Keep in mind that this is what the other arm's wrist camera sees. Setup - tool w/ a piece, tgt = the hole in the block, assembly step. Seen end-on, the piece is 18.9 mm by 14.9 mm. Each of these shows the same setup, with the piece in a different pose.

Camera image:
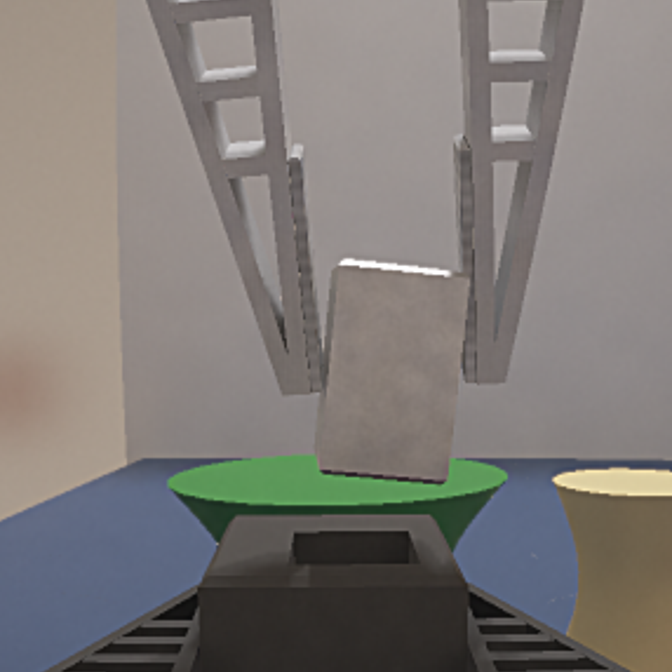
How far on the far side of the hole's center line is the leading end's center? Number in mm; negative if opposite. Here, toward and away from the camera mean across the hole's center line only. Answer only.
-3.7
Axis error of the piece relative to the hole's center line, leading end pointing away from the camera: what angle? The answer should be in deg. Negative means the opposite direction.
0
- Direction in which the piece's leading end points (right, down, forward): [-0.10, 0.97, 0.21]

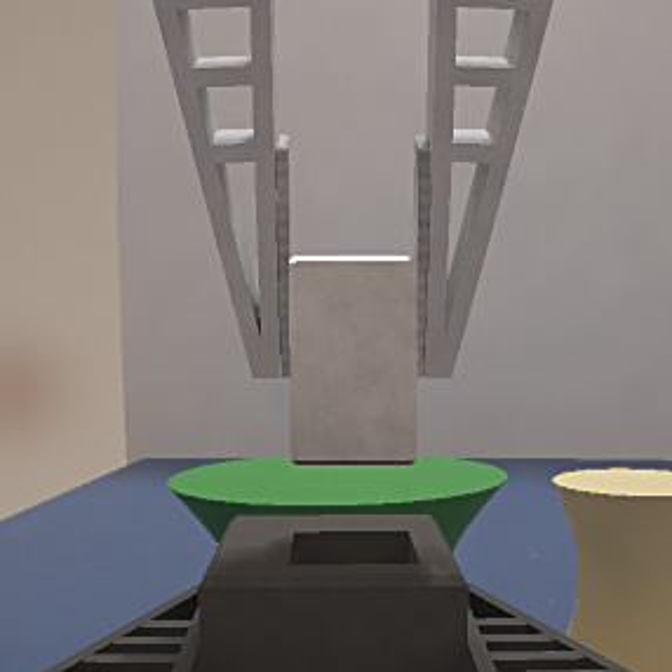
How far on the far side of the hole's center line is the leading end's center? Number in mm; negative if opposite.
0.0
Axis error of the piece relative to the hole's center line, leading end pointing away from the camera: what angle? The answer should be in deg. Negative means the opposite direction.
0
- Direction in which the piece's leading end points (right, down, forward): [0.01, 0.98, 0.21]

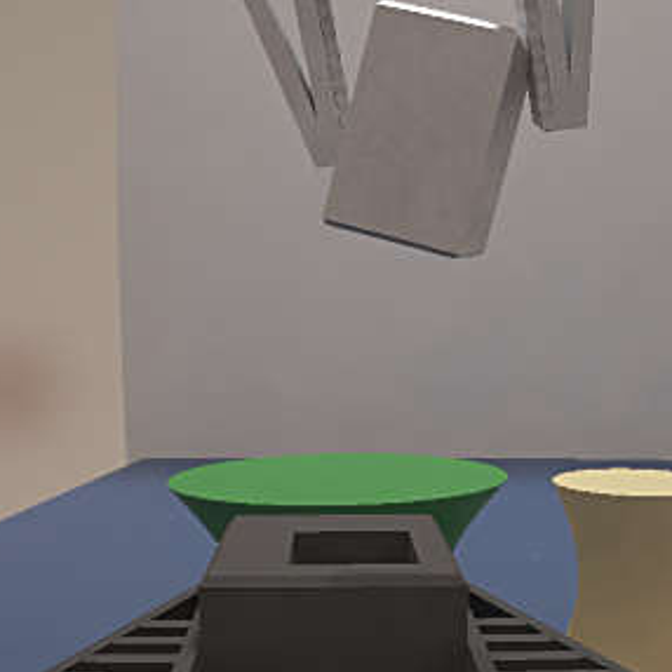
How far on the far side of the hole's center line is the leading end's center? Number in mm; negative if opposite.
-14.5
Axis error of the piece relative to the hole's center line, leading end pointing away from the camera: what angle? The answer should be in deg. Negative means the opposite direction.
8
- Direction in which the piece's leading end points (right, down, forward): [-0.24, 0.91, 0.34]

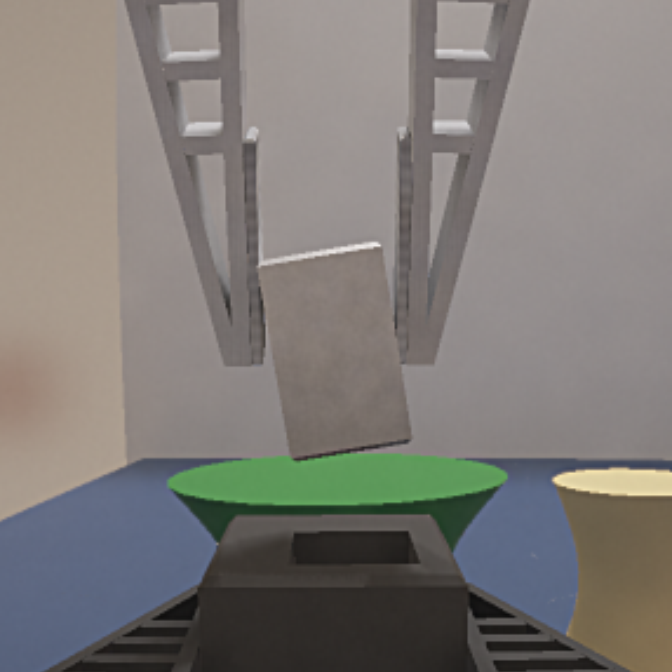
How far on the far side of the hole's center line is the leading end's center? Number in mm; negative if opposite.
3.1
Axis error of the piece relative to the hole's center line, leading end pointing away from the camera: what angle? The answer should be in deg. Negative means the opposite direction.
3
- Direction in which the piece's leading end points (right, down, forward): [0.16, 0.95, 0.26]

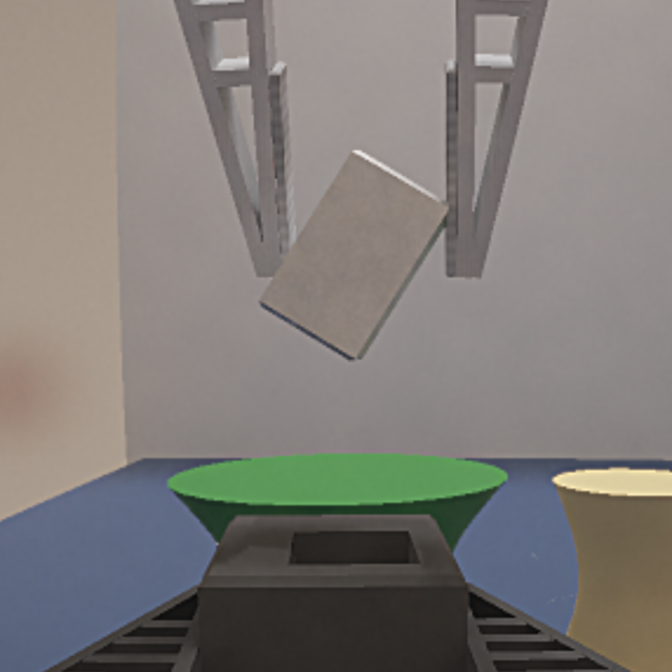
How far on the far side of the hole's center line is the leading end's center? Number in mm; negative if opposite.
15.8
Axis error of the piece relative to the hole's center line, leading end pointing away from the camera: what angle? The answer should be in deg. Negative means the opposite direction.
1
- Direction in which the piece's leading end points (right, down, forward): [-0.52, 0.83, 0.19]

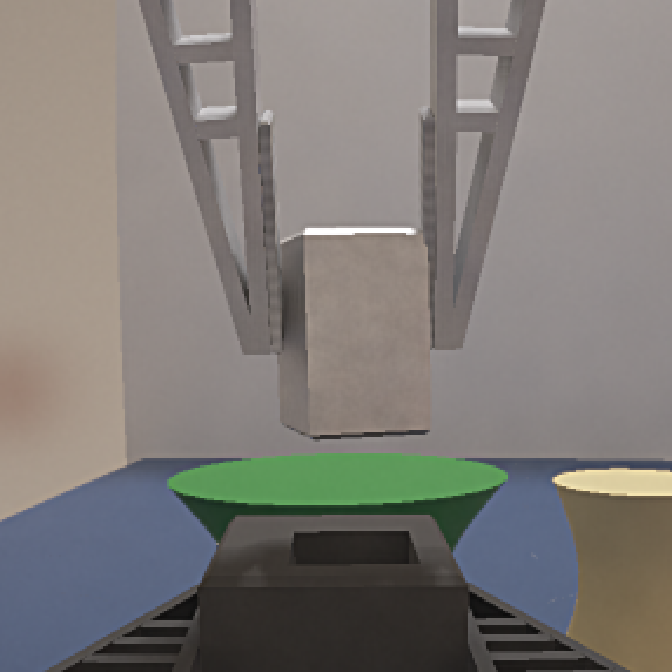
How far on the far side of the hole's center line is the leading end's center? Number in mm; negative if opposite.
-0.1
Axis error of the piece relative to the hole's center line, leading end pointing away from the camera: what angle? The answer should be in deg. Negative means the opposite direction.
0
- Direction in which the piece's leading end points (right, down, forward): [0.03, 0.98, 0.21]

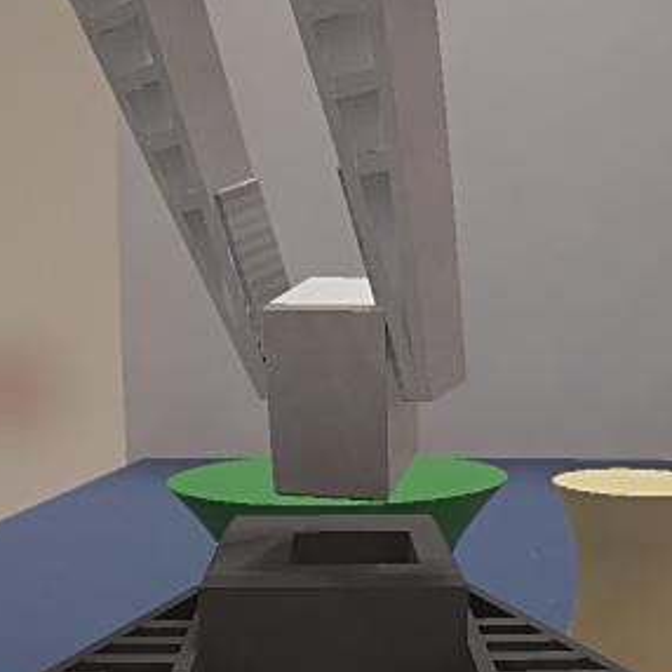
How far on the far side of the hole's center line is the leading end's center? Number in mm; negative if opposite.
5.3
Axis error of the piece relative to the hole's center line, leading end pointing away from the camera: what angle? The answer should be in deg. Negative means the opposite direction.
12
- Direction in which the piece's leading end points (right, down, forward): [0.04, 0.91, 0.41]

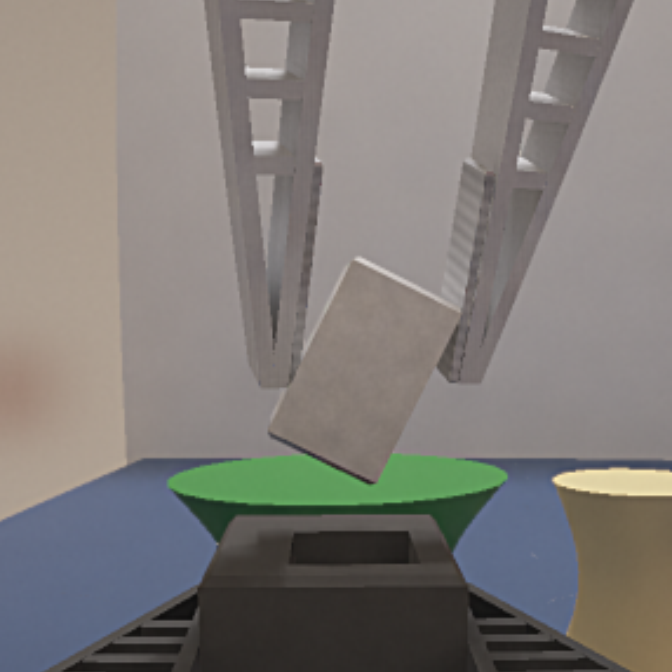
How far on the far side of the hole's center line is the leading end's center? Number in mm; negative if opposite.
4.9
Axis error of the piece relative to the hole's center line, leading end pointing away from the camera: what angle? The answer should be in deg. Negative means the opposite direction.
-2
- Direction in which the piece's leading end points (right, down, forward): [-0.44, 0.88, 0.16]
